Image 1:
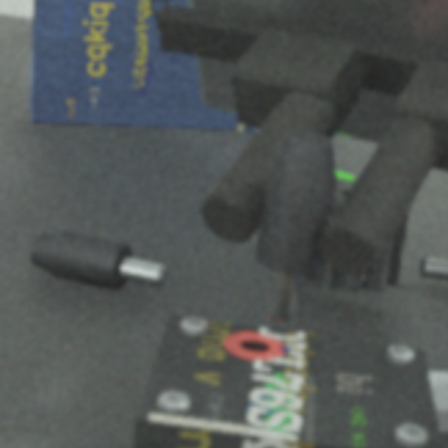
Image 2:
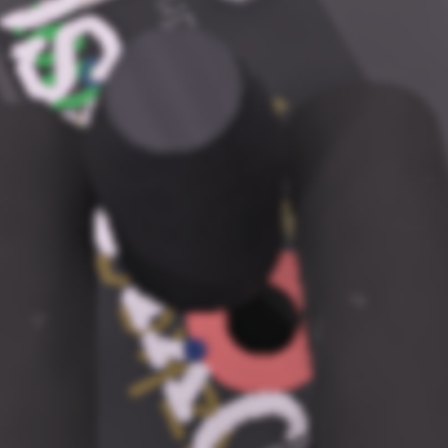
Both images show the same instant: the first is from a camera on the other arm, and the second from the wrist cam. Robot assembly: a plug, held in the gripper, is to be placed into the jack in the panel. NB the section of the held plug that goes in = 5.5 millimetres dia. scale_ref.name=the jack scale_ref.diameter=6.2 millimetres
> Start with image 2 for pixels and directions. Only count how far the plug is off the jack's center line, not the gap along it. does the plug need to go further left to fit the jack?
no

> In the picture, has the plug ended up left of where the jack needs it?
Yes
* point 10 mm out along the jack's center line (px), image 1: (261, 297)
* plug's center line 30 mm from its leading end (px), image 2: (178, 119)
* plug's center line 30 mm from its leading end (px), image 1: (305, 162)
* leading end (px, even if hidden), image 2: (209, 280)
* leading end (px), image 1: (277, 317)
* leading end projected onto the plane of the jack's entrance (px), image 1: (272, 353)
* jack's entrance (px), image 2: (262, 319)
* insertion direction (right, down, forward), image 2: [0.01, 0.54, 0.84]
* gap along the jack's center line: 7.5 mm
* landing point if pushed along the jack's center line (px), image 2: (210, 312)
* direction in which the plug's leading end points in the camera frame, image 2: [0.06, 0.53, 0.85]
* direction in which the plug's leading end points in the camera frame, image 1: [-0.09, 0.87, 0.48]

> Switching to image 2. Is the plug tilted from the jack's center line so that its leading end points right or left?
right

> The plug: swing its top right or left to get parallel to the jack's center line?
right
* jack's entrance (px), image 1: (254, 346)
